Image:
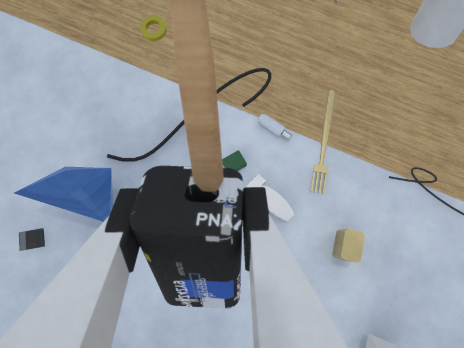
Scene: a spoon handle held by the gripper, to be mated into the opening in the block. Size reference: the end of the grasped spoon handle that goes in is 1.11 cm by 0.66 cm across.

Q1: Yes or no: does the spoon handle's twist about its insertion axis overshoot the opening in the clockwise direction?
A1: Yes
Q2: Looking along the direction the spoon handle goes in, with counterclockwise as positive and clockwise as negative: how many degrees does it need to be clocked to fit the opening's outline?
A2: 5°
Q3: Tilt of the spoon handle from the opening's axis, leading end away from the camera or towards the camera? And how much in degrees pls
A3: Towards, 13°
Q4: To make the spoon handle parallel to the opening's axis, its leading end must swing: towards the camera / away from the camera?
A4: Away
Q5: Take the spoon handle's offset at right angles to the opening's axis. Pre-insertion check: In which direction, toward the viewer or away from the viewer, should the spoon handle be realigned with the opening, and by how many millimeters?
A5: Toward the viewer, 1.3 mm
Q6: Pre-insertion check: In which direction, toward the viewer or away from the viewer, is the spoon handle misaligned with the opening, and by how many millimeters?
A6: Away from the viewer, 1.3 mm
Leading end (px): (209, 188)
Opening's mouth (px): (201, 192)
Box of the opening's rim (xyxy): [184, 183, 219, 202]
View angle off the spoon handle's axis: 52°
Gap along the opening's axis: 0.6 mm
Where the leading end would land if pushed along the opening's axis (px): (209, 189)
